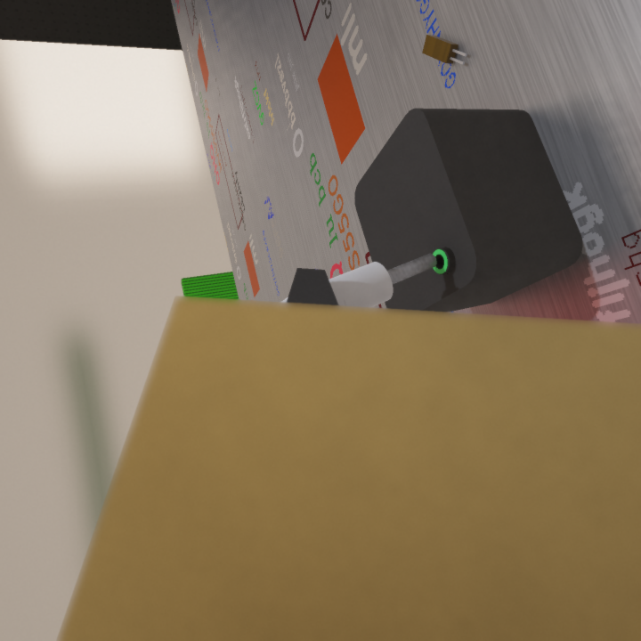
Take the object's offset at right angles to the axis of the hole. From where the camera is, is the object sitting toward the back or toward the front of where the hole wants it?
back

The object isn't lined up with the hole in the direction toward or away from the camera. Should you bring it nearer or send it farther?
Nearer

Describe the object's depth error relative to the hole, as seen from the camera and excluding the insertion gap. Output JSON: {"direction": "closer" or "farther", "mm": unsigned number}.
{"direction": "farther", "mm": 0.7}

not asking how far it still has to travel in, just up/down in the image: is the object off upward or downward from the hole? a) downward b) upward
b

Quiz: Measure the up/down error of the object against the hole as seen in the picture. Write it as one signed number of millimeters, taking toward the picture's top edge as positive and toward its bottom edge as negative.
+0.8 mm

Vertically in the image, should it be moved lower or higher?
Lower

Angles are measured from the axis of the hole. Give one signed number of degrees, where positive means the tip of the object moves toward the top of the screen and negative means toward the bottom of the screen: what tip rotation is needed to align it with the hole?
-11
